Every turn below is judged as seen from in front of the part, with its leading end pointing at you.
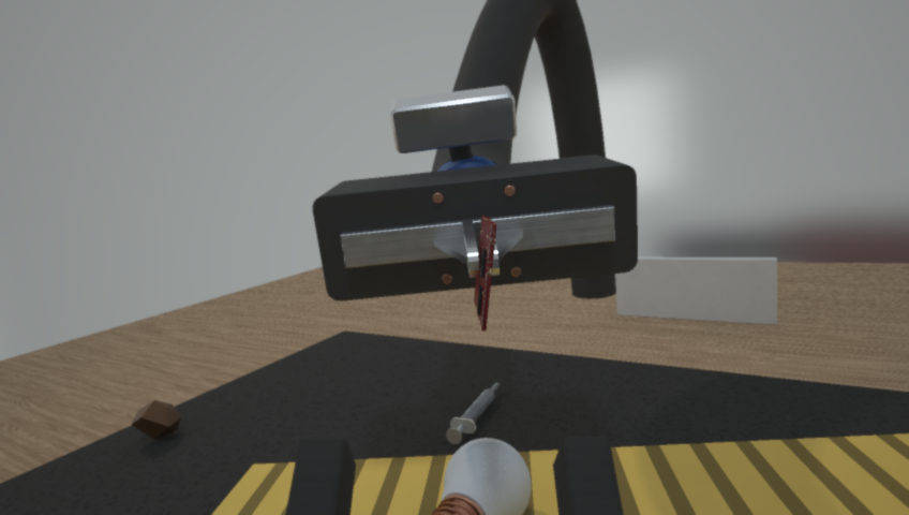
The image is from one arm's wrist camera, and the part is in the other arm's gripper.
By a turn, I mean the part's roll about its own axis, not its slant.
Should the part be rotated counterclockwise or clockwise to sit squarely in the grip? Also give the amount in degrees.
Counterclockwise, 11.1 degrees

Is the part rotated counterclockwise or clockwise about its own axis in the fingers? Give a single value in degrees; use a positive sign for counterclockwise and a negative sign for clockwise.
-11.1
